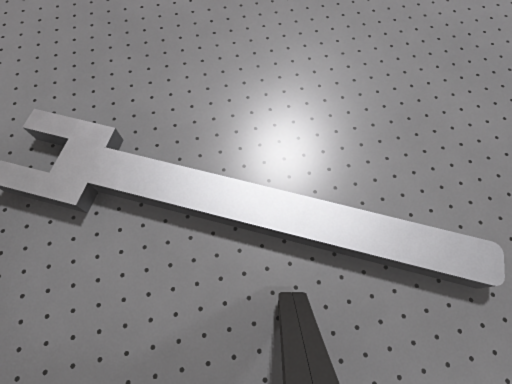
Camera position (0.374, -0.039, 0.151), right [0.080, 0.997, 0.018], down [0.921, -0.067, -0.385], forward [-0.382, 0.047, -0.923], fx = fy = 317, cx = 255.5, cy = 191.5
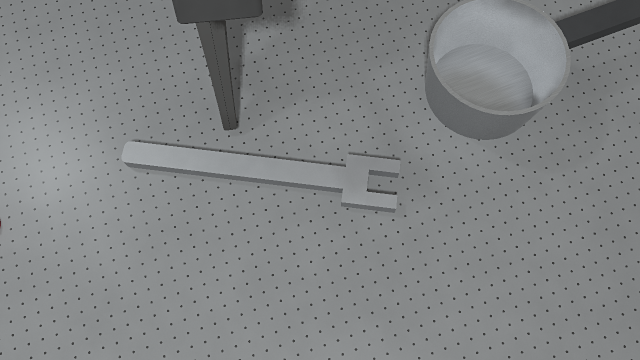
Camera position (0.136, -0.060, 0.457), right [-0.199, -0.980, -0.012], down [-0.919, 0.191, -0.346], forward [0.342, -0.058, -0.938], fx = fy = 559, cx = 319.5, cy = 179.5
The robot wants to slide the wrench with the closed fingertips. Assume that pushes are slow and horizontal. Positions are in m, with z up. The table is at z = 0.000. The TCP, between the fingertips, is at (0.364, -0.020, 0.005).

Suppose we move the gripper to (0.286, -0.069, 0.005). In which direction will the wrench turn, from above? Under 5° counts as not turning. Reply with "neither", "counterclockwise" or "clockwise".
neither
